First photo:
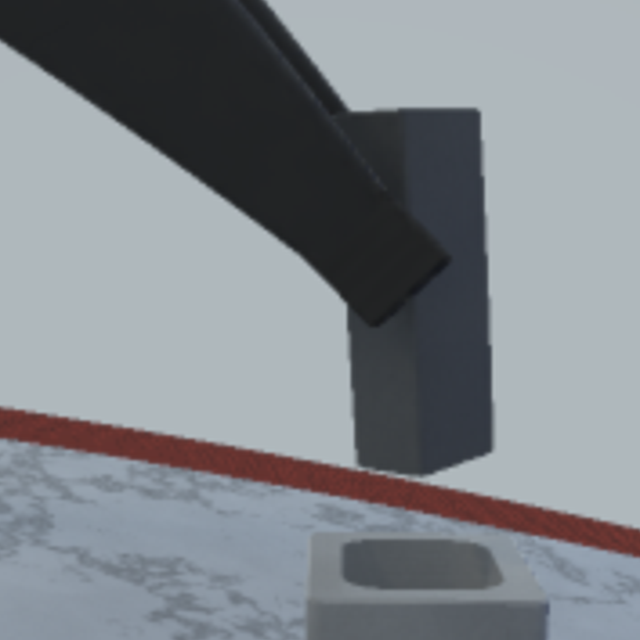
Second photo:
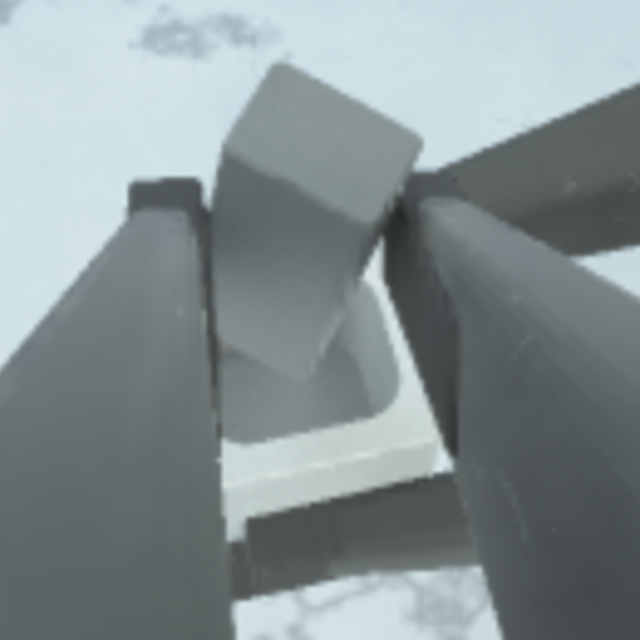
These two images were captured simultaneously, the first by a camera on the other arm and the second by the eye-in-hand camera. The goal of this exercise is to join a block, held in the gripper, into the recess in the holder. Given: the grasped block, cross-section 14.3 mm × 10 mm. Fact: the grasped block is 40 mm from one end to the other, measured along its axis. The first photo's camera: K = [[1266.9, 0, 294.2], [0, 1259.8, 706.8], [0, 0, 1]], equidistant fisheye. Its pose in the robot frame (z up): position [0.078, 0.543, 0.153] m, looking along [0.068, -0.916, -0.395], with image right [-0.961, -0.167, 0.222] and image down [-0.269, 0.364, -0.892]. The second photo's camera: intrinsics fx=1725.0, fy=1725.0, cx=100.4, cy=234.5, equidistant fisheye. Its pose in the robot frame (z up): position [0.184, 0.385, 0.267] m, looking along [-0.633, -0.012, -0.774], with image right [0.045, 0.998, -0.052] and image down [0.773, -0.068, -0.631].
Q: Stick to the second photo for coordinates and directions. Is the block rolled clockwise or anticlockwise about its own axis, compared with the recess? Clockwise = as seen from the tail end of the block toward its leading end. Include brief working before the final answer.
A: Across its leading end, its midline runs from (208, 281) to (322, 345)
Matched to the recess, that would run from (201, 325) to (328, 301)
So it's rolled about 42° clockwise
So: Clockwise

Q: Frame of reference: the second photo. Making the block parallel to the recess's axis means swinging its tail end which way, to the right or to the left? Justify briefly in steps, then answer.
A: Leading end at (265, 313)
30 mm back along its center line: (307, 192)
If it were straight, that would be at (281, 175)
The difference has a component of 28.5 px to the right
At about 11.59 px/mm, that's 28.5 / 11.59 = 2.5 mm
Its tail end leans asin(2.5 / 30) = 5° that way, so its leading end points to the left
So: Left

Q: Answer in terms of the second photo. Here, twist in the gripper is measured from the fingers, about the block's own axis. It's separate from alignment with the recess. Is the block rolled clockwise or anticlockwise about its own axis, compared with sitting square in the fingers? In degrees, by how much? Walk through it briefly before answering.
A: Across its leading end, its midline runs from (208, 281) to (322, 345)
Square in the fingers, that would run from (199, 313) to (330, 313)
So it's rolled about 32° clockwise
So: Clockwise, 32 degrees

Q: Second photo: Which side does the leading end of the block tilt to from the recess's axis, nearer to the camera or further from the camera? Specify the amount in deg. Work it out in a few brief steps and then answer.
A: Leading end at (265, 313)
30 mm back along its center line: (307, 192)
If it were straight, that would be at (281, 175)
The difference has a component of 13.0 px nearer to the camera
At about 10.25 px/mm, that's 13.0 / 10.25 = 1.3 mm
Its tail end leans asin(1.3 / 30) = 2° that way, so its leading end points further from the camera
So: Further, 2 degrees

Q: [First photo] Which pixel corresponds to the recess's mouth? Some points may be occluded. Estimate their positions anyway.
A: (419, 562)

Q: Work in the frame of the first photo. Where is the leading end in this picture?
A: (426, 459)

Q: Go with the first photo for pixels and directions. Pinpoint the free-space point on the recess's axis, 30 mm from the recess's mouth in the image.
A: (425, 301)

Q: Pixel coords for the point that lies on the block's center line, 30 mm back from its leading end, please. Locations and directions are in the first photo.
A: (413, 199)

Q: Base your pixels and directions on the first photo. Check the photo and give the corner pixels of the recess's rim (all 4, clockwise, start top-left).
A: (340, 538), (485, 540), (510, 590), (342, 588)

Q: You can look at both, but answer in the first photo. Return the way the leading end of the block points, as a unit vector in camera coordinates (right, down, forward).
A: [0.07, 0.90, 0.42]

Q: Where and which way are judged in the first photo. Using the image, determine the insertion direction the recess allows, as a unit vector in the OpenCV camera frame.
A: [0.00, 0.93, 0.37]

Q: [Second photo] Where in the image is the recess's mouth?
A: (291, 355)

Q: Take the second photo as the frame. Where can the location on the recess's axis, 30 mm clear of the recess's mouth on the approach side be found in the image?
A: (310, 233)

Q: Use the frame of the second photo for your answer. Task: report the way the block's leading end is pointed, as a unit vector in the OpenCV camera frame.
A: [-0.03, 0.39, 0.92]

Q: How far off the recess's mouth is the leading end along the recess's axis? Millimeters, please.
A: 11.5 mm

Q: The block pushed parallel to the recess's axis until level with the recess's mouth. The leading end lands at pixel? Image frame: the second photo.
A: (260, 355)

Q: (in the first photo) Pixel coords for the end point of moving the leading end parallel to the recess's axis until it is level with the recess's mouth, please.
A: (423, 555)

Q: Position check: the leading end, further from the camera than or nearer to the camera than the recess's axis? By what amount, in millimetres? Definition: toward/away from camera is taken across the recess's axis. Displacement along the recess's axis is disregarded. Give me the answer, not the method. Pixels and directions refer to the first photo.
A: Further, 3.3 mm

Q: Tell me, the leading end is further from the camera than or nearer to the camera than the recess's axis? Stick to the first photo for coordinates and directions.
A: Further

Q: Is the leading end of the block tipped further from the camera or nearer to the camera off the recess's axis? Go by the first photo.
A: Further

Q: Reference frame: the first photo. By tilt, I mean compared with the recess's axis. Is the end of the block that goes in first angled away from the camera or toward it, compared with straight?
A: away
